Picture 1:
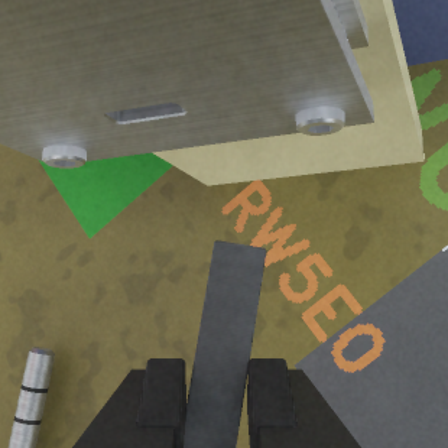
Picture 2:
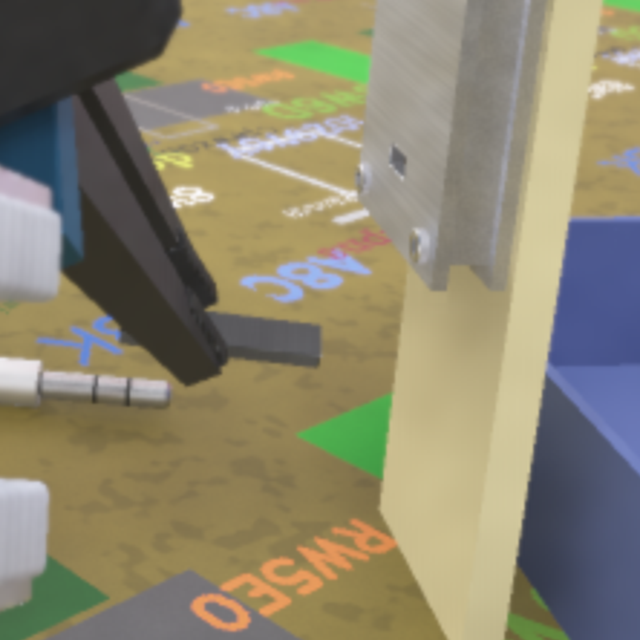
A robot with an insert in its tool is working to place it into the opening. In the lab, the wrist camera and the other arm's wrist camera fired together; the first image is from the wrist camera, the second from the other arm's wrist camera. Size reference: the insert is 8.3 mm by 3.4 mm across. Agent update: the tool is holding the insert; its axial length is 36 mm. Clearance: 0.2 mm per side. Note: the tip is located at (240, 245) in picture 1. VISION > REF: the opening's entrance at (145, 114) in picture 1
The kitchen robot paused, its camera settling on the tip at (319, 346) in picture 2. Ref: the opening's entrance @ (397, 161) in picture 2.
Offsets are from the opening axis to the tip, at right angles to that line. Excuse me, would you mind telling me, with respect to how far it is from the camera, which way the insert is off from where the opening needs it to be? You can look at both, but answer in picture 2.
Too far from the camera
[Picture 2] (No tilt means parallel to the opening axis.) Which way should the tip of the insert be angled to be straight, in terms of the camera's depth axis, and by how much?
Away from the camera, 8°
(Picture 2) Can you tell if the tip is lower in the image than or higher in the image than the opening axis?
lower
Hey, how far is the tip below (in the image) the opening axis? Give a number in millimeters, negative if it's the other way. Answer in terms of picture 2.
32.2
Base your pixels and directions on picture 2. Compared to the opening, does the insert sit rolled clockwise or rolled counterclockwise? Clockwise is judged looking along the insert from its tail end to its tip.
clockwise
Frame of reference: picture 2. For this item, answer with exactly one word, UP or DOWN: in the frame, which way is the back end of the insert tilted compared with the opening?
UP
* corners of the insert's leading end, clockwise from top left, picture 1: (214, 239), (267, 248), (265, 251), (214, 242)
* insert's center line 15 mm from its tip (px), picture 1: (224, 340)
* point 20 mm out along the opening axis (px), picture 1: (146, 292)
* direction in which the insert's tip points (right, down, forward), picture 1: [0.17, -0.97, 0.18]
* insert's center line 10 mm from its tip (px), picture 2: (263, 339)
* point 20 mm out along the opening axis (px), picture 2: (282, 160)
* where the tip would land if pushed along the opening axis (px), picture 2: (375, 346)
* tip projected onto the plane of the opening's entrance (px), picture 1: (238, 182)
